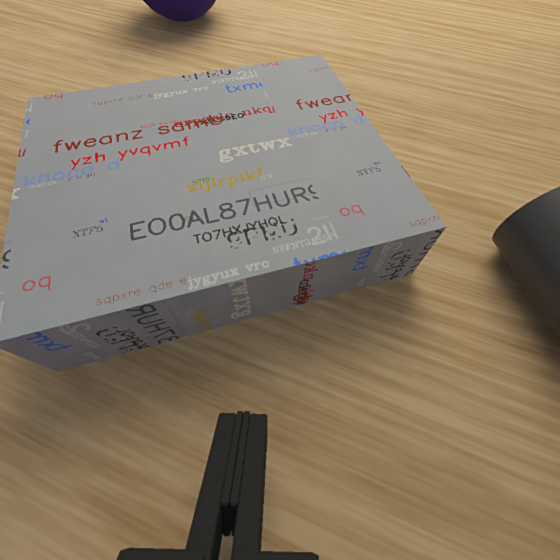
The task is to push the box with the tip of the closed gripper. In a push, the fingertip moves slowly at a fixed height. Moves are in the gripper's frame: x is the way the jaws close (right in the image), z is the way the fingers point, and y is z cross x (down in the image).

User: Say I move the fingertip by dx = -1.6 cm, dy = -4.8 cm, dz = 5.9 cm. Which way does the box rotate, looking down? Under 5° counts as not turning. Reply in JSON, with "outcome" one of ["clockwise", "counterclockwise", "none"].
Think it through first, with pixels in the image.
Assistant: The push goes from (244, 424) to (219, 226).
In the image, it goes mostly up.
The center of mass is at (214, 183). Projected to the push's height, it's at (216, 193).
The push's line passes through the center of mass.
Pushing up, through the center of mass, slides it with almost no turn.
Answer: {"outcome": "none"}

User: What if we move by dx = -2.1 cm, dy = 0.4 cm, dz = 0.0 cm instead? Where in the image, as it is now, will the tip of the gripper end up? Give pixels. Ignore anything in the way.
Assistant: (175, 433)
